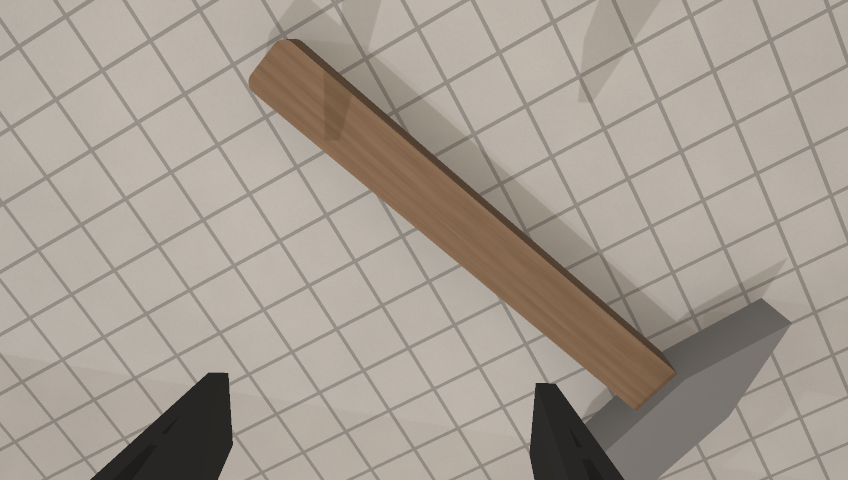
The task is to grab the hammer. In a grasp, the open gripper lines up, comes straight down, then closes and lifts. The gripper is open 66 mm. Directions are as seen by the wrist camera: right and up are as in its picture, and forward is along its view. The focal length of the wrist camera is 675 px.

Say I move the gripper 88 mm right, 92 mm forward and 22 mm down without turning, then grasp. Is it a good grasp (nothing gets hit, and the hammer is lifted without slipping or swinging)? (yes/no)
yes
